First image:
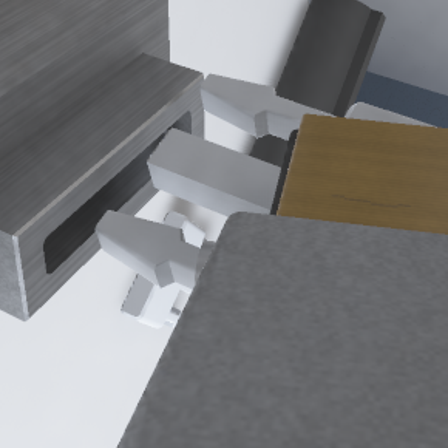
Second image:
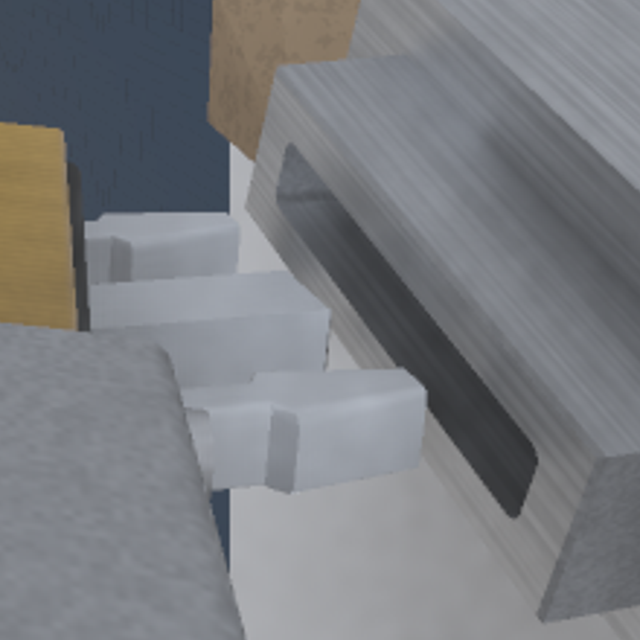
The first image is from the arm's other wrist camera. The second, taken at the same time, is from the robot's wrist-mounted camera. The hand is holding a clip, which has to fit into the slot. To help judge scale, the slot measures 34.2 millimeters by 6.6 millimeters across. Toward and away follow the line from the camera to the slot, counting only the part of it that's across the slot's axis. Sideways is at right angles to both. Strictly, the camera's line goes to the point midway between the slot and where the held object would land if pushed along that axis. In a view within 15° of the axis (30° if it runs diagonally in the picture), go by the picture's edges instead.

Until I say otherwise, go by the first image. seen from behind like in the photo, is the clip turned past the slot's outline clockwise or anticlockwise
anticlockwise

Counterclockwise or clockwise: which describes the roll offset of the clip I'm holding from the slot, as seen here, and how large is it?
Counterclockwise, 16°.
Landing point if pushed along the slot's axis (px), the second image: (353, 320)
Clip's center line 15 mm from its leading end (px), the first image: (249, 190)
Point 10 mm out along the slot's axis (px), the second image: (268, 326)

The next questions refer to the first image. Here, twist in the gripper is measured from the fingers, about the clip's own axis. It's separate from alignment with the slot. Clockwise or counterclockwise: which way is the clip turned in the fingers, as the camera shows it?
counterclockwise

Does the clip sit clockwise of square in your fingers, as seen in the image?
No
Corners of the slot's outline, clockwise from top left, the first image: (42, 240), (191, 107), (191, 140), (47, 278)
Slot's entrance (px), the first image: (126, 184)
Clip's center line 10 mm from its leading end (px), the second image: (190, 336)
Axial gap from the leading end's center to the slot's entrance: 3.8 mm
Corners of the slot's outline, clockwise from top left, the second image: (288, 137), (541, 454), (515, 526), (273, 200)
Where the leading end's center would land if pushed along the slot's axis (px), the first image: (139, 148)

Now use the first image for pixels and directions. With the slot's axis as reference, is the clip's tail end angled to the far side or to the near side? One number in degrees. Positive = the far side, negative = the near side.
+2
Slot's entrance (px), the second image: (389, 310)
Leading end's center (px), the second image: (309, 326)
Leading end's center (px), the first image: (160, 156)

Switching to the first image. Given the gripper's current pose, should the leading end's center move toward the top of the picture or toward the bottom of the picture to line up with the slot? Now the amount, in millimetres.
Down, 5.5 mm
